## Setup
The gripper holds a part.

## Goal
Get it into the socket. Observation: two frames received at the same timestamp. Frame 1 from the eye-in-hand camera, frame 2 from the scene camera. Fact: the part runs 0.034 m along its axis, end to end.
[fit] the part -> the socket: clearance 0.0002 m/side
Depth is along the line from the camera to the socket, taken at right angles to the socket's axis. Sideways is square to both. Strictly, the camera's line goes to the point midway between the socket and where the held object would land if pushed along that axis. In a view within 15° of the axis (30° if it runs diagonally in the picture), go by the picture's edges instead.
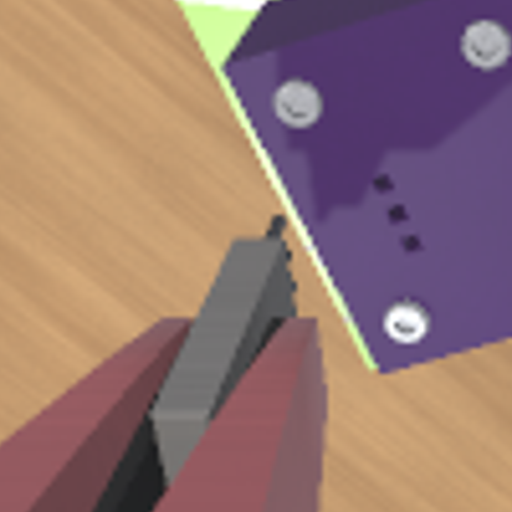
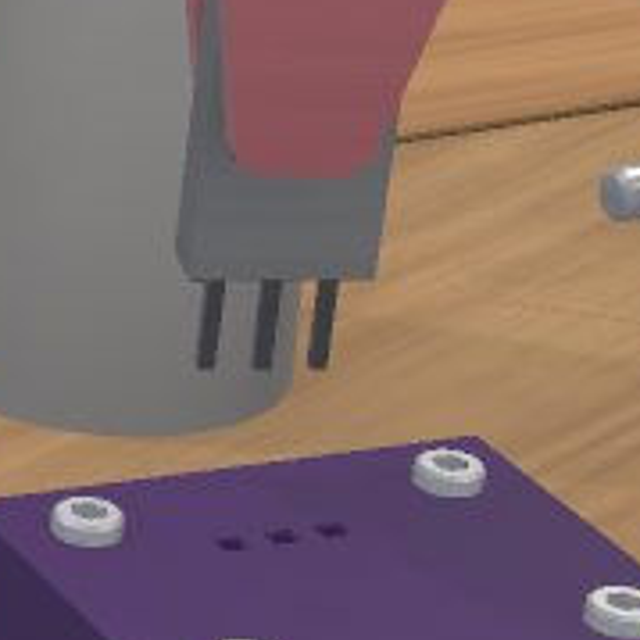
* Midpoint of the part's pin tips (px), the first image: (285, 252)
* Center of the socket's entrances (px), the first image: (397, 214)
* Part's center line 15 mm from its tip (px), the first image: (248, 339)
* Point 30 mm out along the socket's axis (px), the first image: (337, 382)
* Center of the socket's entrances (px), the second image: (281, 536)
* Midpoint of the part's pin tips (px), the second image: (260, 366)
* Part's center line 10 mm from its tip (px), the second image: (279, 220)
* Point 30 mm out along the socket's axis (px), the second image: (356, 80)
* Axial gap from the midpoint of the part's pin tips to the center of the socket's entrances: 7.0 mm
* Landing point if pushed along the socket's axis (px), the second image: (244, 466)
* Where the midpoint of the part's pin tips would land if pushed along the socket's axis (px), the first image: (301, 218)
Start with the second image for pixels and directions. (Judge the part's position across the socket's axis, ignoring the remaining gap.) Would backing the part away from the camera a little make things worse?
Yes
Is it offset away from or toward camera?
Away
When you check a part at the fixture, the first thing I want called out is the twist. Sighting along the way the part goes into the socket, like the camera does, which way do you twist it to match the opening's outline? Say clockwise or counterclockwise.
counterclockwise
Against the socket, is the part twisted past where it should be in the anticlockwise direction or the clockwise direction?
clockwise
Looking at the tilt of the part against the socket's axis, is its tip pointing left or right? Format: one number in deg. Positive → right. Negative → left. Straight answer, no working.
1.3
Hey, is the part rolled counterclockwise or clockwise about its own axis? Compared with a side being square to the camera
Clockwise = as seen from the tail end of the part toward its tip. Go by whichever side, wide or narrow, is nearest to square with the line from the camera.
Counterclockwise
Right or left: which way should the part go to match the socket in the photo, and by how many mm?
Right, 2.9 mm
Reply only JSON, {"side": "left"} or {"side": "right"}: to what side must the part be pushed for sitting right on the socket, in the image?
{"side": "right"}
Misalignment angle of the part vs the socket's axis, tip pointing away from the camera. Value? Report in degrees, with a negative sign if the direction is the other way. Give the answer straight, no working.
0.8
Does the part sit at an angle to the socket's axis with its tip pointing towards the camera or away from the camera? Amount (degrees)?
0.8° away
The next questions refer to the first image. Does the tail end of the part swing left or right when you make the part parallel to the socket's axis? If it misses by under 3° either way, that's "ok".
ok
